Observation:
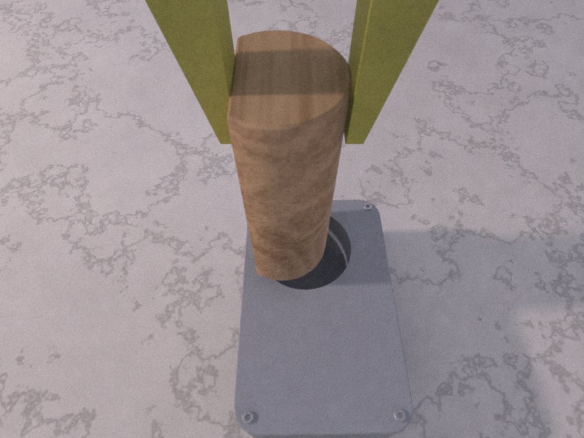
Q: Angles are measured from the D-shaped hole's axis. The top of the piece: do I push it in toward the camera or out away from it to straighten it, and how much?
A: Out away from the camera, 2.8 degrees

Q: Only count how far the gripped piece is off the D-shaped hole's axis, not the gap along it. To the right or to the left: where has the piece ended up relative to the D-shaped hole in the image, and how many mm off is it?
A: To the left, 9.7 mm

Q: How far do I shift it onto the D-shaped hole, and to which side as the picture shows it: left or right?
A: 9.7 mm to the right

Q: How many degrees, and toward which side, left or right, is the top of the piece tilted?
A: 1.7 degrees, right

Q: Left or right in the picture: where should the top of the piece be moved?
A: Left

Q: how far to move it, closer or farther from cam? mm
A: farther, 0.9 mm

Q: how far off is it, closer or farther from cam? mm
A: closer, 0.9 mm

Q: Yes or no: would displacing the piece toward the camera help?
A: No
